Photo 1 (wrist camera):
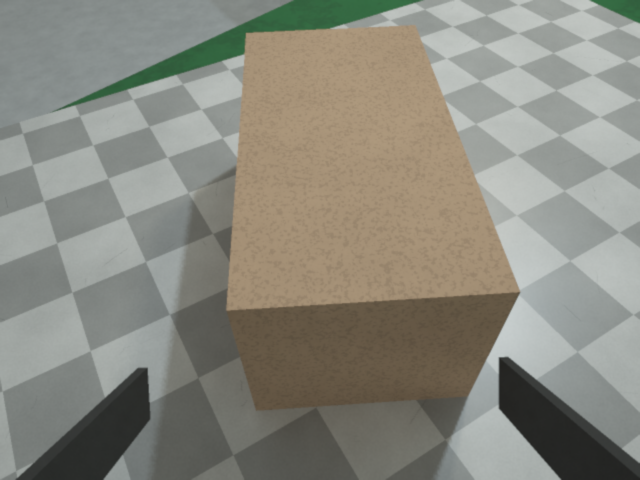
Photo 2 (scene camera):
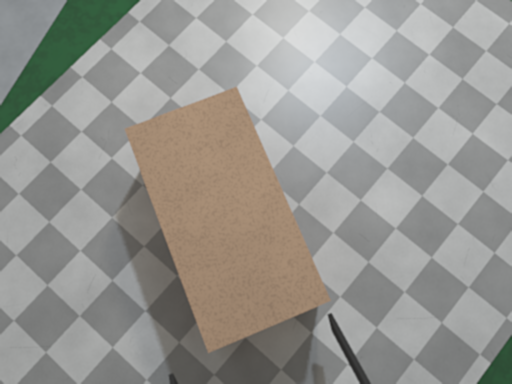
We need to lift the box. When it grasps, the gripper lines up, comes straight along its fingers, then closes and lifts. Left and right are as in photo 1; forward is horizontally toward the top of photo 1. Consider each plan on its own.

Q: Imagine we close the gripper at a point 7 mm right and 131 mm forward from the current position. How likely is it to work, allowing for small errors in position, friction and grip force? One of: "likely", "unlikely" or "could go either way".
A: likely

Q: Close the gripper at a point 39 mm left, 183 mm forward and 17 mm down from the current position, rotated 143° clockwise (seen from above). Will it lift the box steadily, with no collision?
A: No.

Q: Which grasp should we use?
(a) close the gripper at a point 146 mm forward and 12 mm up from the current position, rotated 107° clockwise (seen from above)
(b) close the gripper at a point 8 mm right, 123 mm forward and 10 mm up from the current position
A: (b)
